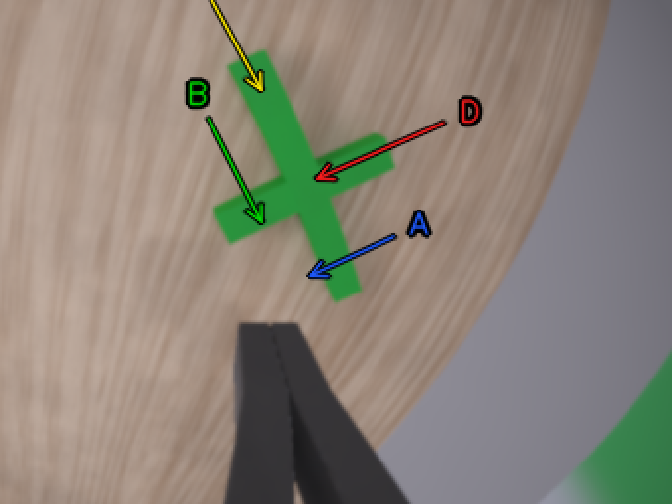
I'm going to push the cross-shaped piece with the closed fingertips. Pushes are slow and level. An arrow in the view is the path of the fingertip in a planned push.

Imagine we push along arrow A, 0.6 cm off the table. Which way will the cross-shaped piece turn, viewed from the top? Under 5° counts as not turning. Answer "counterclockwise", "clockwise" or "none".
clockwise

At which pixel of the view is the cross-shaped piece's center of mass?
(305, 186)

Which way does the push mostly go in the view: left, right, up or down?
left

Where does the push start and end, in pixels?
From (394, 236) to (310, 275)
